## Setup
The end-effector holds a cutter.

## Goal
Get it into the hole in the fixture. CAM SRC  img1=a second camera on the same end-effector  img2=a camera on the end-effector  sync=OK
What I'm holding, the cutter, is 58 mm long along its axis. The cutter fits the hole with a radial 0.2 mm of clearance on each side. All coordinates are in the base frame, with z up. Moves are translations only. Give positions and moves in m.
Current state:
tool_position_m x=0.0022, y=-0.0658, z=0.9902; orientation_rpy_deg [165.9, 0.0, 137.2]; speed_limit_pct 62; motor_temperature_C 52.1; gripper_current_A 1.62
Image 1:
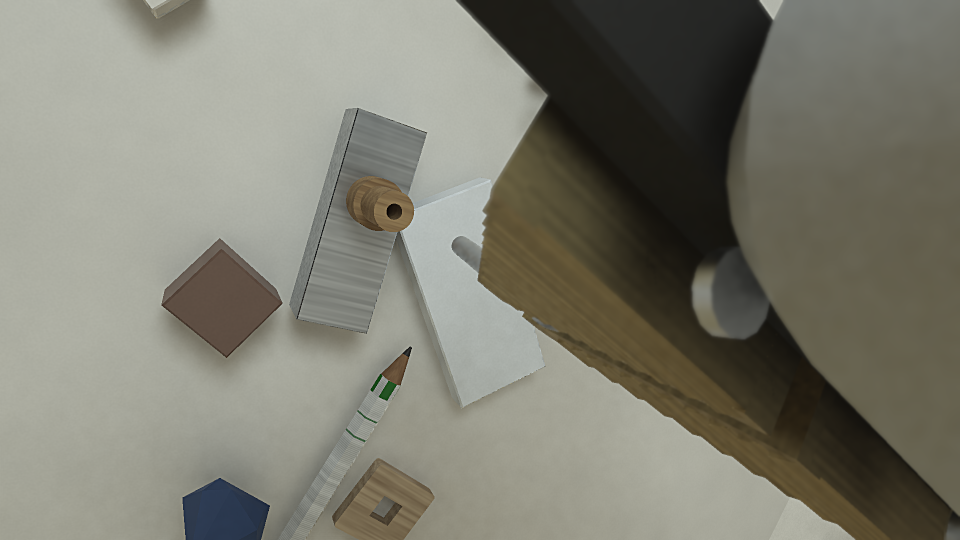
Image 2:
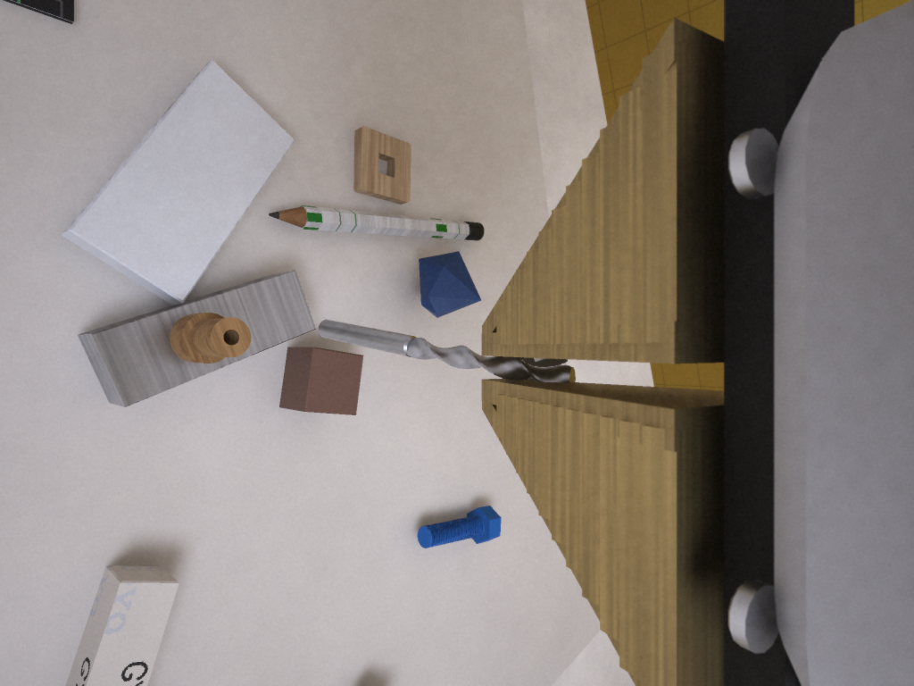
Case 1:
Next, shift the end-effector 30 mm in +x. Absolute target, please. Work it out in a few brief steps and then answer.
Now at x=0.0022, y=-0.0658, z=0.9902
Move by x=0.0300, y=0.0000, z=0.0000
x: 0.0022 + 0.0300 = 0.0322
y: -0.0658 + 0.0000 = -0.0658
z: 0.9902 + 0.0000 = 0.9902
Answer: x=0.0322, y=-0.0658, z=0.9902
